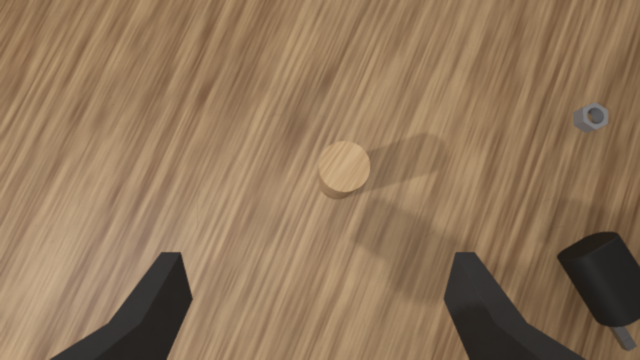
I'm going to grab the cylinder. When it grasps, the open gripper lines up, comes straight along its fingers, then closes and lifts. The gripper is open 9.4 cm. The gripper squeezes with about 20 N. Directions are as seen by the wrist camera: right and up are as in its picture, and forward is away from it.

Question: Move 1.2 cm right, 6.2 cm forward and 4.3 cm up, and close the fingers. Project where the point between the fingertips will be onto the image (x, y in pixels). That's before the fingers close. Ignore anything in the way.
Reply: (340, 164)

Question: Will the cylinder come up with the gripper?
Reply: Yes.
